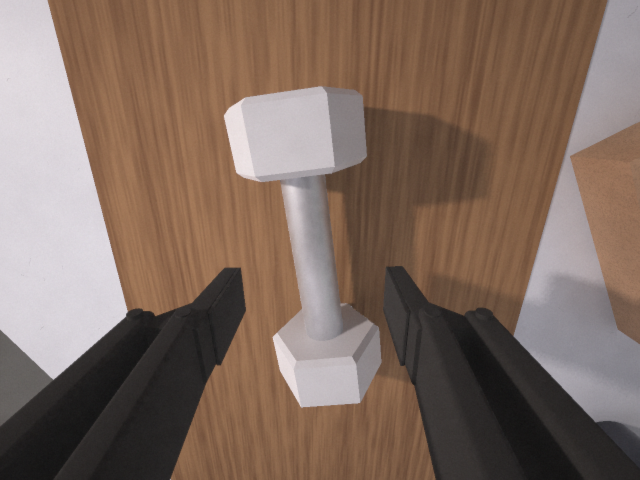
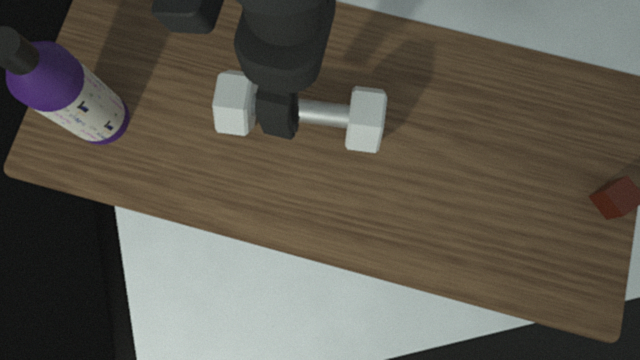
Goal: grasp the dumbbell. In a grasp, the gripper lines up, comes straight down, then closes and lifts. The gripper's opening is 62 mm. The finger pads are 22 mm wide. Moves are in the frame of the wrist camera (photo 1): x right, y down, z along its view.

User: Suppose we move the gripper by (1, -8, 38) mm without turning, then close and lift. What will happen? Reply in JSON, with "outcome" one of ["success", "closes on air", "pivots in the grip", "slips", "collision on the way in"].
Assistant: {"outcome": "slips"}
